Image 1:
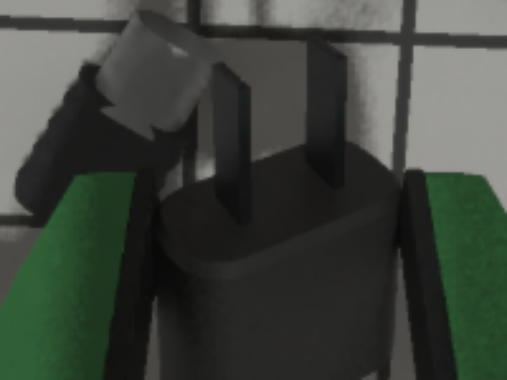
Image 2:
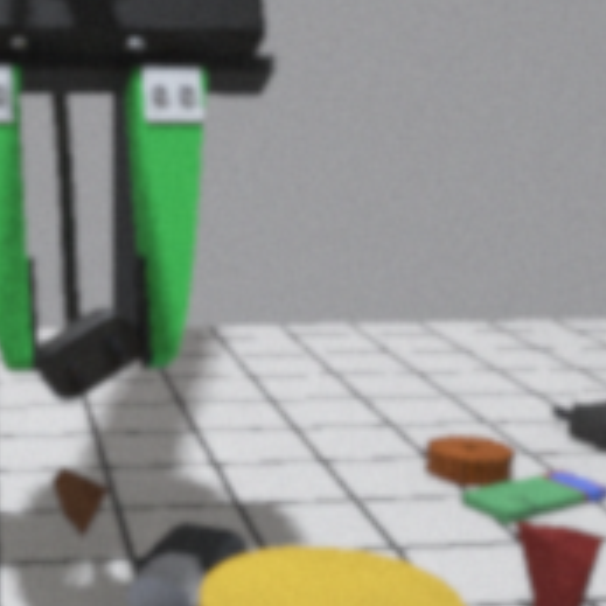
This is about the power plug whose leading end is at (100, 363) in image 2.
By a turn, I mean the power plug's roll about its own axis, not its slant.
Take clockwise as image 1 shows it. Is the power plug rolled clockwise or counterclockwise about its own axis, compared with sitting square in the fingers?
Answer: Counterclockwise

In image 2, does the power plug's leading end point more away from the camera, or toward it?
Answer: Toward
